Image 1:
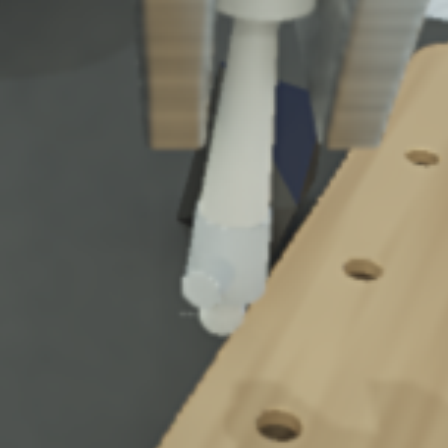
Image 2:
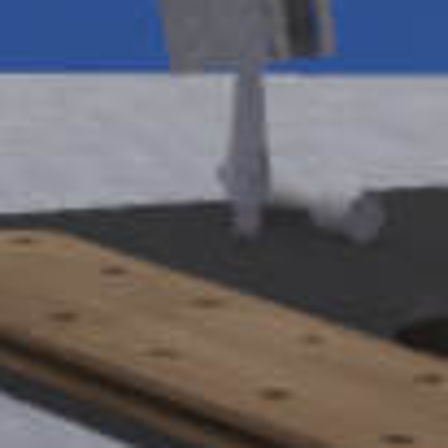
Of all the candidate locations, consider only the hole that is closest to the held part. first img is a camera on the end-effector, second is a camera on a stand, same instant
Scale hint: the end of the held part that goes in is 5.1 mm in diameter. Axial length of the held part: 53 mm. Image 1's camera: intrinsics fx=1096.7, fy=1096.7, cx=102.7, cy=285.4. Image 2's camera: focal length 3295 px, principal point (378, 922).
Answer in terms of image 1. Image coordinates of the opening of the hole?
(279, 424)

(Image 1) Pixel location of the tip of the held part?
(220, 323)

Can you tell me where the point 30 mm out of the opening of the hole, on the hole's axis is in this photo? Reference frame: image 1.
(306, 218)

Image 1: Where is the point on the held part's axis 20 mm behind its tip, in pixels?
(238, 176)

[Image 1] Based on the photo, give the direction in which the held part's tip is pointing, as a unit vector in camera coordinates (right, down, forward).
[-0.03, 0.80, 0.59]

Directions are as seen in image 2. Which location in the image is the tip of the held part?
(247, 231)

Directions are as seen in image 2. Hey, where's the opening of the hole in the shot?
(209, 303)

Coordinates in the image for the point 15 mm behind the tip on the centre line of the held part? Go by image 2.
(248, 152)

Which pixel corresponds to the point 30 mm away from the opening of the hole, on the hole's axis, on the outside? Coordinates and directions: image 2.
(213, 144)

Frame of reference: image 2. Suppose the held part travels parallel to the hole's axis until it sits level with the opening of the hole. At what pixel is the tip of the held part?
(245, 300)

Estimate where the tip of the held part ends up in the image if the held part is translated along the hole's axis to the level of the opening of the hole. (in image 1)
(214, 405)

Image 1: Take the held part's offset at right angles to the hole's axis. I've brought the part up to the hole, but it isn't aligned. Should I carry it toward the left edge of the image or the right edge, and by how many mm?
The right edge, 8.2 mm

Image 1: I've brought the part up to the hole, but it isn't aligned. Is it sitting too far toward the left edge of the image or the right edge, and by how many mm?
The left edge, 8.2 mm

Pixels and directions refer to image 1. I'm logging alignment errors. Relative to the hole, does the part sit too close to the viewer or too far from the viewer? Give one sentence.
It sits too far from the viewer.

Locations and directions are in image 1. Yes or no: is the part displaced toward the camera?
No

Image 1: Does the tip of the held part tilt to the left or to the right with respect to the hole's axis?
Left

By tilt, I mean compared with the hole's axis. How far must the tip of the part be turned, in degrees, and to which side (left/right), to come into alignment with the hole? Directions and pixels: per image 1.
2 degrees, right
